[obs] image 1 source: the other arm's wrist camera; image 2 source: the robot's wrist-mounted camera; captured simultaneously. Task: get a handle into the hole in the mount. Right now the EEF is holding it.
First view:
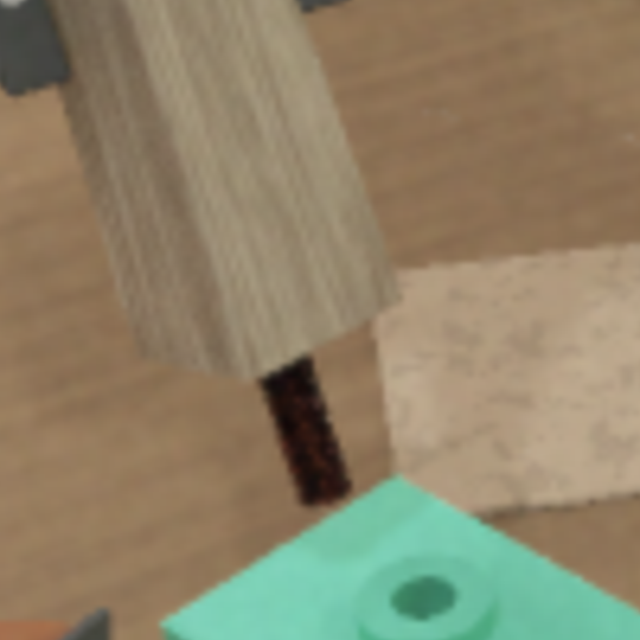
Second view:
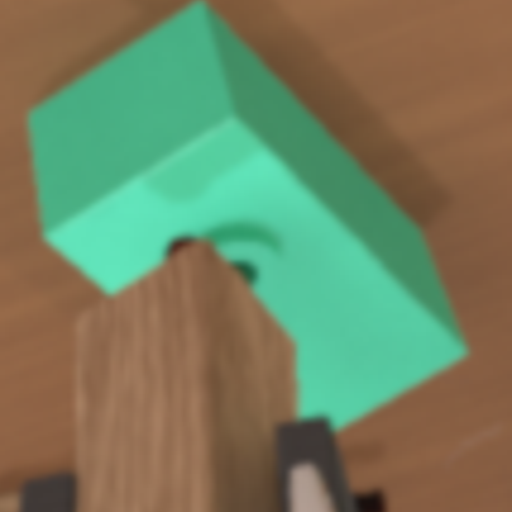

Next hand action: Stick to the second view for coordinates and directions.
Swing the handle's tail end 6° right and 16° away from the camera, pivoting on its tip. Move the handle 5.8 mm right and 13.3 mm away from the camera. Then guide it straight in.
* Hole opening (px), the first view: [424, 598]
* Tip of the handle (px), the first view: [325, 495]
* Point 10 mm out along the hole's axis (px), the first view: [415, 523]
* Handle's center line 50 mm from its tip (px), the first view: [177, 40]
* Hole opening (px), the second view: [235, 277]
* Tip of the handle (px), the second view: [185, 252]
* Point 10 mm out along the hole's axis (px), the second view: [248, 329]
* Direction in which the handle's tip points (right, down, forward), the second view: [0.00, -0.34, 0.94]
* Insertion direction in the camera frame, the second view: [-0.15, -0.56, 0.82]
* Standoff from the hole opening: 6.0 mm
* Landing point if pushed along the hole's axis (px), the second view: [178, 221]
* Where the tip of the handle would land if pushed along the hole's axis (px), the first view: [332, 539]
